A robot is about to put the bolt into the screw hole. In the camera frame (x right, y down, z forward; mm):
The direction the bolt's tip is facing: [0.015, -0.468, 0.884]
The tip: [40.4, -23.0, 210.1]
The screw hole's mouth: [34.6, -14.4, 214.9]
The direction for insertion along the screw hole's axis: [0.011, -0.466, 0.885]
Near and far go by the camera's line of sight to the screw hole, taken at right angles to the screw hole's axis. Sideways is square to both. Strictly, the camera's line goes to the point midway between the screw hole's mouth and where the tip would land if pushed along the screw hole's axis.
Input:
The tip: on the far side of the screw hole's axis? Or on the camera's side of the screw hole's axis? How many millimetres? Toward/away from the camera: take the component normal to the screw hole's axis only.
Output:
Camera's side, 6.8 mm
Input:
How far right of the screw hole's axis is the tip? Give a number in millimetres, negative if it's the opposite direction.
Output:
9.2
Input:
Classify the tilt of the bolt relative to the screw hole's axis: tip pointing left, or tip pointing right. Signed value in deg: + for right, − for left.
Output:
0
